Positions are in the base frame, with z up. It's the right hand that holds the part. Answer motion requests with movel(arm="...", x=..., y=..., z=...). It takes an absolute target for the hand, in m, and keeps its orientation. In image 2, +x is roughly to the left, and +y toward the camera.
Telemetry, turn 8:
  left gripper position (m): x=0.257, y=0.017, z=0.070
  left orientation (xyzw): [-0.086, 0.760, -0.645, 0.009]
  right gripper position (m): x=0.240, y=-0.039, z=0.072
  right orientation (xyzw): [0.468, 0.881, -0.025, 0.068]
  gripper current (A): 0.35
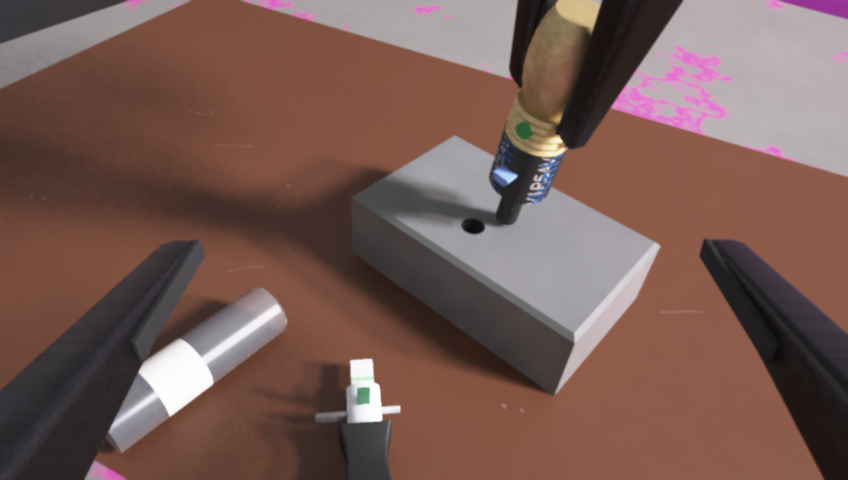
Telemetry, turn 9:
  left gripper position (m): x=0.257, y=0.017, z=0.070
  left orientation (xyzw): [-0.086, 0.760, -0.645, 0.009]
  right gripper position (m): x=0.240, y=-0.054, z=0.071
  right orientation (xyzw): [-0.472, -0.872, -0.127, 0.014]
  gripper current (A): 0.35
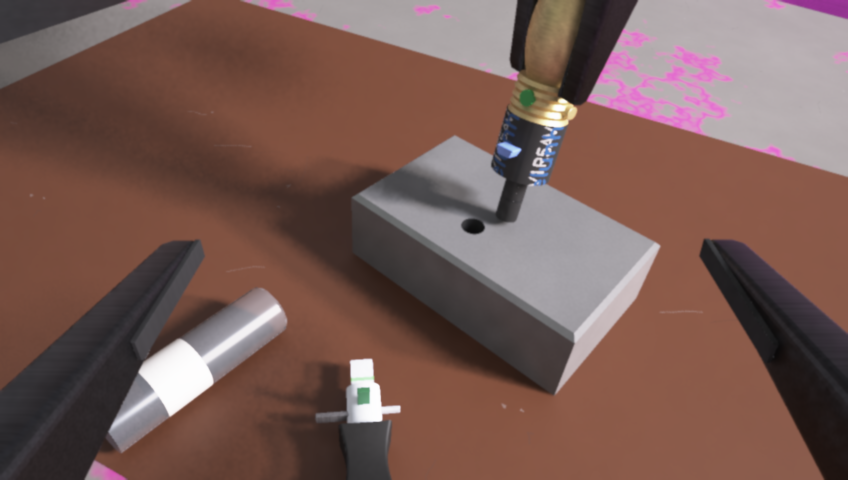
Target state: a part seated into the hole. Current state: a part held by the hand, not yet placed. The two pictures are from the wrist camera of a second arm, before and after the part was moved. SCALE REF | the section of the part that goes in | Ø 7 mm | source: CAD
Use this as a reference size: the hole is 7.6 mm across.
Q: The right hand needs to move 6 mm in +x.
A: movel(arm="right", x=0.246, y=-0.054, z=0.071)
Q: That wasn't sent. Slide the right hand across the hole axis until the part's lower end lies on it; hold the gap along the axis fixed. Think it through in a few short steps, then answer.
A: Now at x=0.240, y=-0.054, z=0.071
Move by x=0.010, y=0.005, z=0.000
x: 0.240 + 0.010 = 0.250
y: -0.054 + 0.005 = -0.049
z: 0.071 + 0.000 = 0.071
=> movel(arm="right", x=0.250, y=-0.049, z=0.071)
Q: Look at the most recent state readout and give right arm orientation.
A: [-0.472, -0.872, -0.127, 0.014]
